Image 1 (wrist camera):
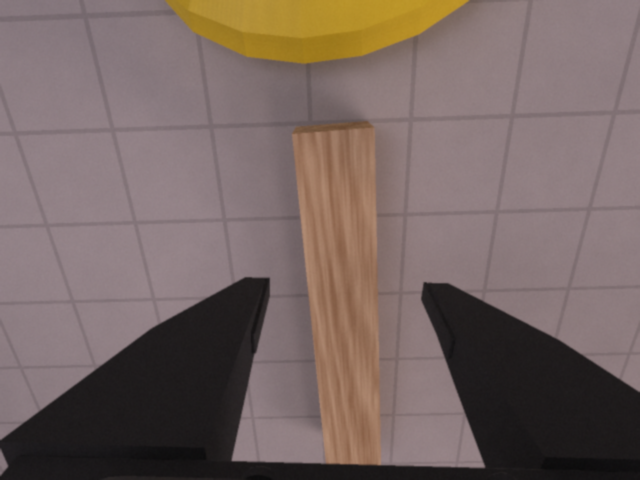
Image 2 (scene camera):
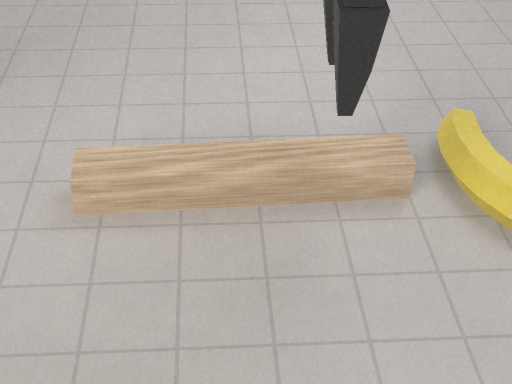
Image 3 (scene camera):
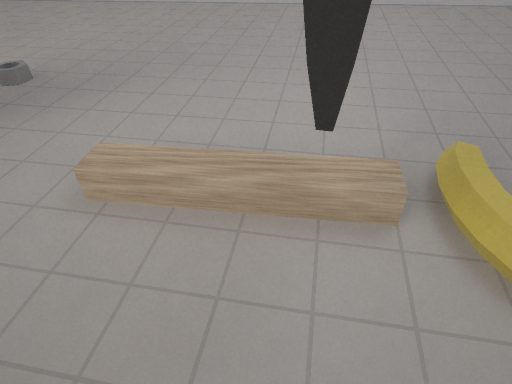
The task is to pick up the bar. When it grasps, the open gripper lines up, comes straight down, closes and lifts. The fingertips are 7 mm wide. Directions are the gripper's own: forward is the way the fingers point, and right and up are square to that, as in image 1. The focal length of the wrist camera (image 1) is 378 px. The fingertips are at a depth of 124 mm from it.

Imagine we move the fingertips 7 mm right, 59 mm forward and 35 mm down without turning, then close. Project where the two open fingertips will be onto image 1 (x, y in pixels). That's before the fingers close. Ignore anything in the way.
(299, 287) and (397, 290)

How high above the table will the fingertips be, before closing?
8 mm

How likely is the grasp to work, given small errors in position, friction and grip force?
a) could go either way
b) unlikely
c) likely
c

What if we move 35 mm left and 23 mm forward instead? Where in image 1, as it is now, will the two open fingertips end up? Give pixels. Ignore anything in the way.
(185, 253) and (315, 257)

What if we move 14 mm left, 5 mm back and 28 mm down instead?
(229, 363) and (374, 367)
